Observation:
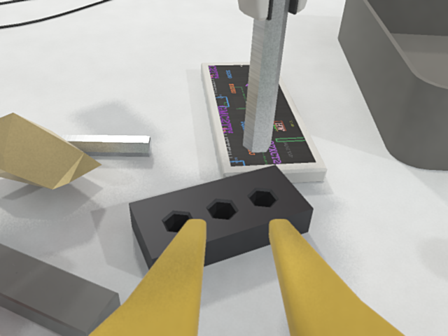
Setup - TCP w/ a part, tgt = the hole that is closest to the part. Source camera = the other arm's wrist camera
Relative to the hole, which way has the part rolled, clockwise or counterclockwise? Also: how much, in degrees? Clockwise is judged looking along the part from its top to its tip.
Counterclockwise, 12 deg

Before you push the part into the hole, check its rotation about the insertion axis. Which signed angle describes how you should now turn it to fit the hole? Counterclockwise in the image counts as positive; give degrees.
-12°

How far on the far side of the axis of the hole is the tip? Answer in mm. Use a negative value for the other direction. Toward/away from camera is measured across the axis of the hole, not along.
-3

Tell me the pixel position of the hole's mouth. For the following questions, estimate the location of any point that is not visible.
(263, 197)

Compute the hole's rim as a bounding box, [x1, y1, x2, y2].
[250, 189, 275, 205]

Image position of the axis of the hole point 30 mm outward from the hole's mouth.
(271, 130)

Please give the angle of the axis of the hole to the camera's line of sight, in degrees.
48 deg

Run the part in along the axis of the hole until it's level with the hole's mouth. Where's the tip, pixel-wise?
(250, 201)

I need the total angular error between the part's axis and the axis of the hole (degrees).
1 deg
